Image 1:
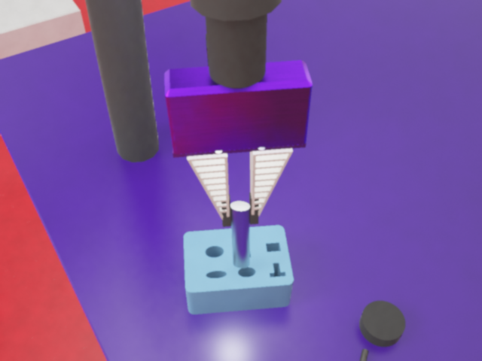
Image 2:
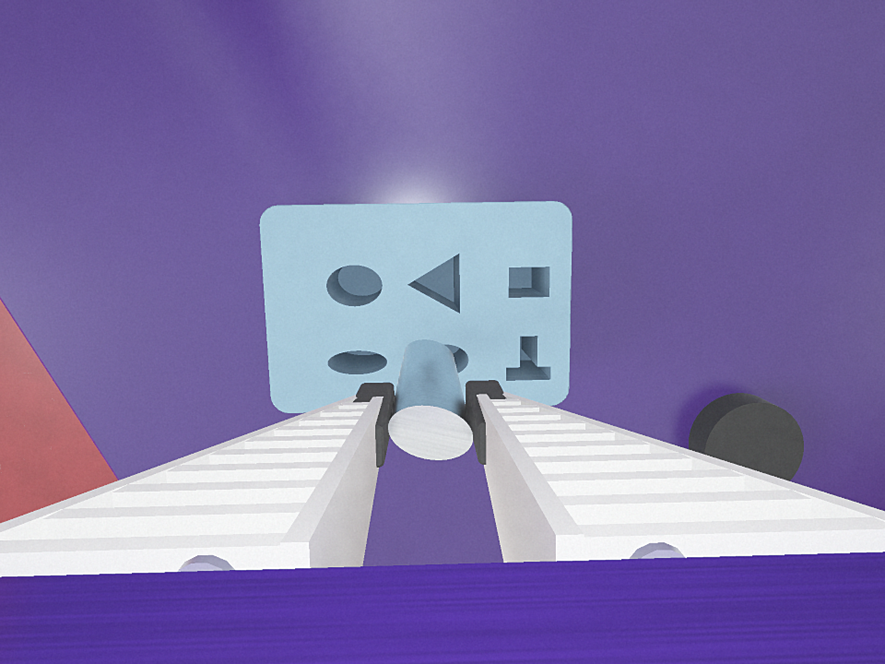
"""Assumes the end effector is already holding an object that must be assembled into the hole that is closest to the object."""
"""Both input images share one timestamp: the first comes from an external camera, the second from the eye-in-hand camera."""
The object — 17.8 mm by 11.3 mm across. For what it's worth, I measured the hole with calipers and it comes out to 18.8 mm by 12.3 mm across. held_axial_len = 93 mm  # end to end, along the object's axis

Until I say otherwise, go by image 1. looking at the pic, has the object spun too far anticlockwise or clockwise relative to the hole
clockwise
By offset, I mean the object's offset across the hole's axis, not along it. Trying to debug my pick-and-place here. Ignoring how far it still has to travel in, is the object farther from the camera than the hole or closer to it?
Farther
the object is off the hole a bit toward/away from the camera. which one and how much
away, 3 mm
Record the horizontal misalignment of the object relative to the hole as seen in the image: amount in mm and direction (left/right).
6 mm left
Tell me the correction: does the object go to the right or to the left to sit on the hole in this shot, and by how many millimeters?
To the right, 6 millimeters
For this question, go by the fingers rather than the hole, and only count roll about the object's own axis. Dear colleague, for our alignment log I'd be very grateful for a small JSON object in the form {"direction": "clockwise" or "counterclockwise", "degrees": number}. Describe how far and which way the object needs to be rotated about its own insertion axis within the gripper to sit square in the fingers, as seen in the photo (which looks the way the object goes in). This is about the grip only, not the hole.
{"direction": "counterclockwise", "degrees": 13.4}
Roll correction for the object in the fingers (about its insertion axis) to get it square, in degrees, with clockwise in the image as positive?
-13.4°
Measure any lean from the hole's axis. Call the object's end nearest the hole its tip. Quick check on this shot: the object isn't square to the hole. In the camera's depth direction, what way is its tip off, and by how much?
Toward the camera, 1.7°
